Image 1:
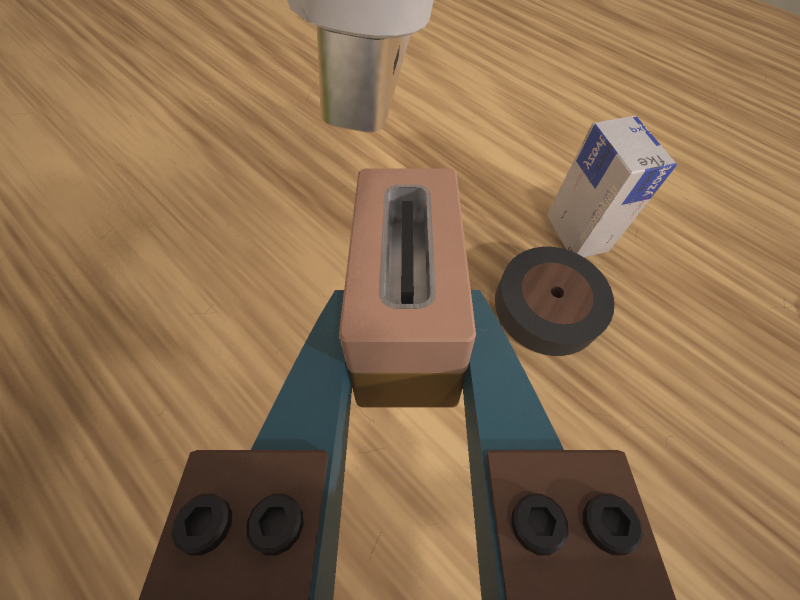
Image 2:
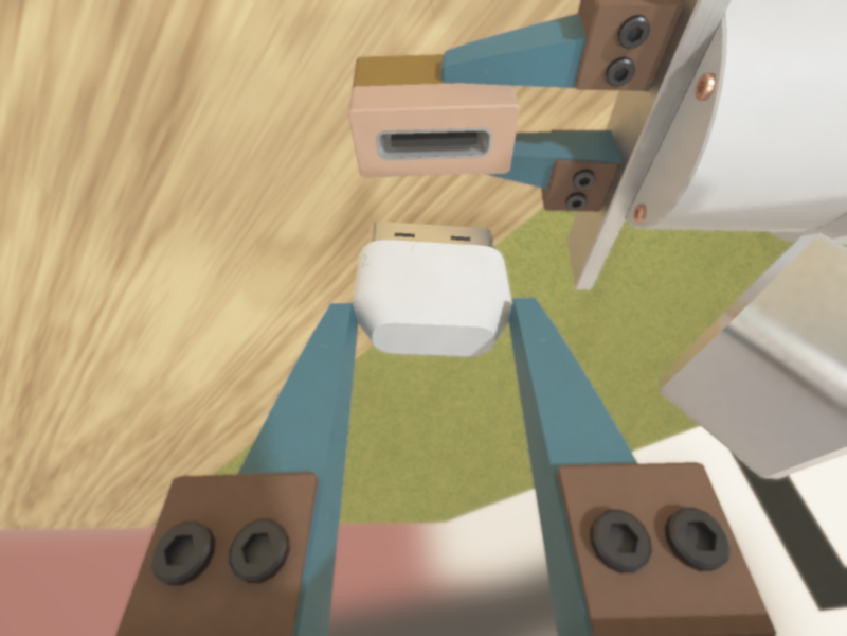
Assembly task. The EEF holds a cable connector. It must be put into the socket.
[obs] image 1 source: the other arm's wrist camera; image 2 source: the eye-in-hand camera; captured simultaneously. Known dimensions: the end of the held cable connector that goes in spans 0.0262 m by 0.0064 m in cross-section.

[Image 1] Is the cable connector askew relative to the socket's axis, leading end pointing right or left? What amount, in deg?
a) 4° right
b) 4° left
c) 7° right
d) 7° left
d
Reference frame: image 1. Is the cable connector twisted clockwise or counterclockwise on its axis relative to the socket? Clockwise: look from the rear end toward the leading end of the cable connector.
clockwise
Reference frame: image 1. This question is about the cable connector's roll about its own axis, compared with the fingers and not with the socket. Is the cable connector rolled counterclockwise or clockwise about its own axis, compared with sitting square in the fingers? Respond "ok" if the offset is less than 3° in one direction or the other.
clockwise
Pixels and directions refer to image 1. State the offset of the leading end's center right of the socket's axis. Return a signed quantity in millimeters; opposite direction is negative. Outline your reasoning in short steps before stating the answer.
Leading end at (372, 71), socket at (407, 238)
Gap along the axis ≈ 26.0 mm
Pushed straight in, it lands at (382, 232)
Its miss has a component of 24.4 px left
Scale that way ≈ 6.03 px/mm
Offset = 24.4 / 6.03 = 4.0 mm
Answer: -4.0
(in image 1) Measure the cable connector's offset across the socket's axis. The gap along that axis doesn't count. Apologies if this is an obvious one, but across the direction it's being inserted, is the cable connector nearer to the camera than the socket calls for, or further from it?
further
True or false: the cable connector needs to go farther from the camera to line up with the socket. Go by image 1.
False
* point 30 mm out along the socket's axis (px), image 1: (407, 38)
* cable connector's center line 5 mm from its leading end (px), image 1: (374, 23)
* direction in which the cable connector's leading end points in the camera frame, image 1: [-0.12, 0.61, 0.78]
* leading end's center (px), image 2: (430, 236)
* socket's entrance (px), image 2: (434, 144)
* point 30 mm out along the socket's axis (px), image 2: (438, 236)
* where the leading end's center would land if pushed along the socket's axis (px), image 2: (428, 159)
